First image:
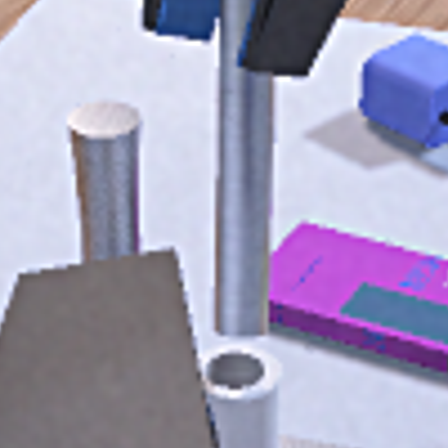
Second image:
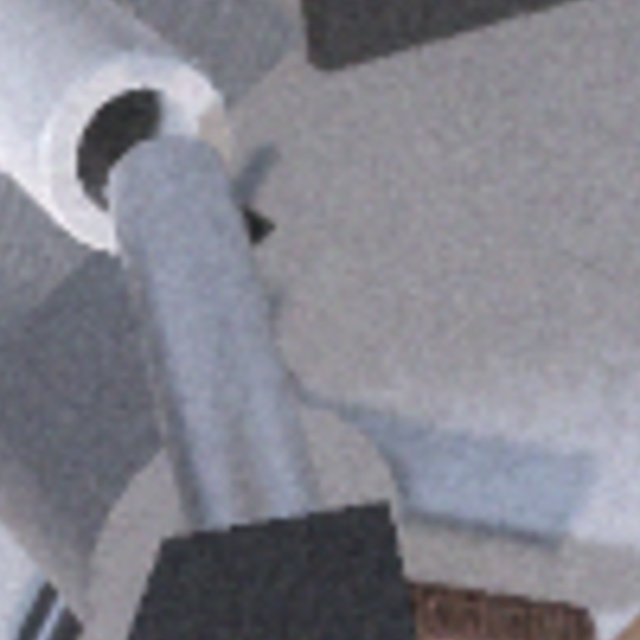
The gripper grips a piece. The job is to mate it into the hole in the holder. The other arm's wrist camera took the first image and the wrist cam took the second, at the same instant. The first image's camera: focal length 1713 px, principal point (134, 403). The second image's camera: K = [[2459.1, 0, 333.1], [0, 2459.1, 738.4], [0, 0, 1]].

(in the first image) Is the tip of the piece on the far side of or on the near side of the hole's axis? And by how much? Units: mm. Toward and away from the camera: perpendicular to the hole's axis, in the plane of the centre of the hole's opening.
0 mm

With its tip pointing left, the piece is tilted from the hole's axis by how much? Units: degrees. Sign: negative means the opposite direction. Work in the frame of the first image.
+1

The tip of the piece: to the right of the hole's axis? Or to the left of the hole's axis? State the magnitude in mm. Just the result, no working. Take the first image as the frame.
1 mm right

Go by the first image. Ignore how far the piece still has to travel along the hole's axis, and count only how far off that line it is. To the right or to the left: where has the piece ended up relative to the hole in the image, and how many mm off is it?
To the right, 1 mm

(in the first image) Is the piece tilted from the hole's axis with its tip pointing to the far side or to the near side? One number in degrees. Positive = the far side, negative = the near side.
-21

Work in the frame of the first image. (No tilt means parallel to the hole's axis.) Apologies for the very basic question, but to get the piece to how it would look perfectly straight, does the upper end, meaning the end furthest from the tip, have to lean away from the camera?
No
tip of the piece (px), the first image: (240, 331)
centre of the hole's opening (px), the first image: (234, 370)
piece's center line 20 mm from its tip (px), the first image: (244, 193)
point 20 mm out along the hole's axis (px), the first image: (234, 255)
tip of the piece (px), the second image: (169, 187)
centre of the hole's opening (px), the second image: (139, 154)
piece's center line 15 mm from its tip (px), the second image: (209, 341)
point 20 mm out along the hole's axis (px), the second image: (267, 264)
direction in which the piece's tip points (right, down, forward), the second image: [-0.20, -0.76, 0.62]
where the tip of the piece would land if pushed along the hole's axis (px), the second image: (127, 151)
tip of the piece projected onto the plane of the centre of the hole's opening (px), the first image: (240, 369)

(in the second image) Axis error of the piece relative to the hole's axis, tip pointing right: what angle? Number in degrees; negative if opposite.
+13

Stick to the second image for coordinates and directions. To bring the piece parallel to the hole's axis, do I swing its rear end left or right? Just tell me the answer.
right
